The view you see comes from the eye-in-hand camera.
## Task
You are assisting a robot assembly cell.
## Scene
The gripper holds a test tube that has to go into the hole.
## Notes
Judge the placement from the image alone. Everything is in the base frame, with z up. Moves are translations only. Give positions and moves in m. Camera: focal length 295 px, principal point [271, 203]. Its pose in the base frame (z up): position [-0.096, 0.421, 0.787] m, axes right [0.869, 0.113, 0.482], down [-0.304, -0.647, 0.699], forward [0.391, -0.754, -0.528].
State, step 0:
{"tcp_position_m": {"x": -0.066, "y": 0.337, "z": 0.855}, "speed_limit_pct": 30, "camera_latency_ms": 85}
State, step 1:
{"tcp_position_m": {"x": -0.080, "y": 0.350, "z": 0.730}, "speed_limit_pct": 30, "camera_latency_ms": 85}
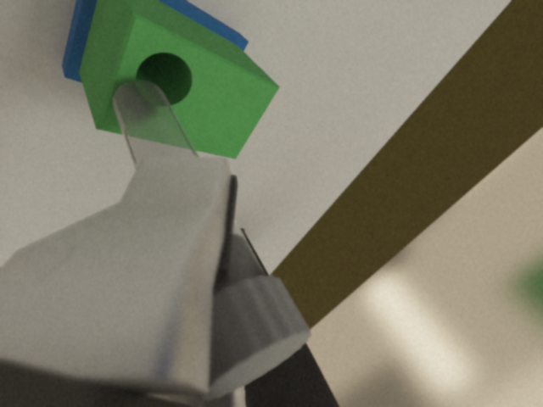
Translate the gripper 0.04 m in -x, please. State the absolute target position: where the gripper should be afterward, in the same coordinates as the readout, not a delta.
{"x": -0.120, "y": 0.350, "z": 0.730}

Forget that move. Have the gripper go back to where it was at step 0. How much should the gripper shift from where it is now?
{"x": 0.014, "y": -0.013, "z": 0.125}

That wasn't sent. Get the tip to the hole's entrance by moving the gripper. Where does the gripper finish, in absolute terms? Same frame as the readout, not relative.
{"x": -0.068, "y": 0.357, "z": 0.727}
